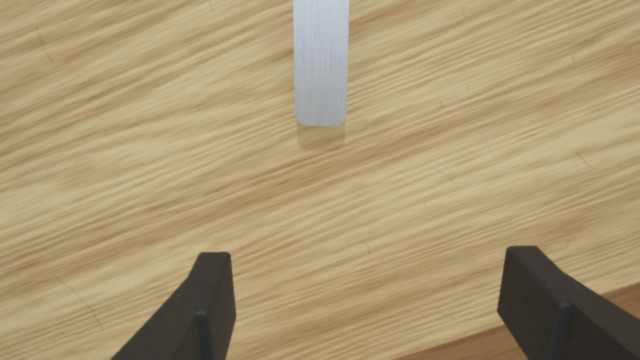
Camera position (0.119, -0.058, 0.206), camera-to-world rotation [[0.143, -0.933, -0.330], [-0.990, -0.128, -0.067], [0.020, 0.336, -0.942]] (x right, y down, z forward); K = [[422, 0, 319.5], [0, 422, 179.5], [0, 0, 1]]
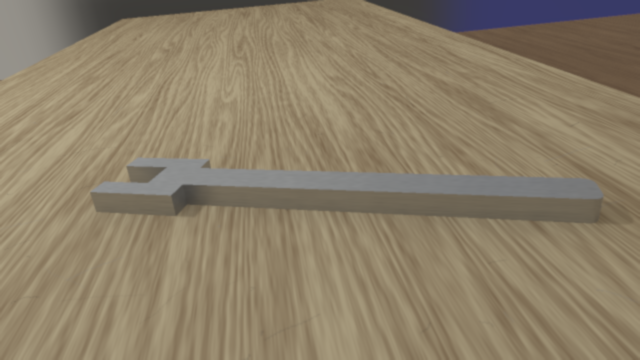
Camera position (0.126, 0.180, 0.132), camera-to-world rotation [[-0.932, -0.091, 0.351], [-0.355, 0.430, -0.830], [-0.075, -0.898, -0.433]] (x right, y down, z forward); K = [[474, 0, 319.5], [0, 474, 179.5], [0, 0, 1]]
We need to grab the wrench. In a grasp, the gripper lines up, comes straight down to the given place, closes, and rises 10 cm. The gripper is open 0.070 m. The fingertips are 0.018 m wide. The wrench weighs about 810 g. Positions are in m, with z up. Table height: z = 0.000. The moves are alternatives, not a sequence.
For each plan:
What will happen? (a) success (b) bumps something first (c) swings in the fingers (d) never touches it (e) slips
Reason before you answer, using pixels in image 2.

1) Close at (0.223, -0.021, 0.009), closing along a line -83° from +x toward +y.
Open fingertips: (281, 245) and (317, 180)
Their height above the table: 0.009 m
Way in: a finger hits the wrench at (301, 172).
Answer: b

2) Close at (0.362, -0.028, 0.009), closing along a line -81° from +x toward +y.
Open fingertips: (74, 206) and (139, 158)
Their height above the table: 0.009 m
Way in: clear.
The fingers overlap it by 0.005 m from their tips.
Width at the pads: 0.051 m
Once gripped, the pads press on it head-on.
Weight: about 810 g
Center of mass: (307, 190), 0.127 m horizontally from the middle of where it's gripped
That's more twist than the pads can resist.
Answer: c

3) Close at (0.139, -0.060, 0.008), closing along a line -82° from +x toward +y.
Open fingertips: (476, 228) and (468, 167)
Their height above the table: 0.008 m
Way in: clear.
The fingers overlap it by 0.006 m from their tips.
Width at the pads: 0.022 m
Once gripped, the pads press on it head-on.
Weight: about 810 g
Center of mass: (307, 190), 0.092 m horizontally from the middle of where it's gripped
That's more twist than the pads can resist.
Answer: c
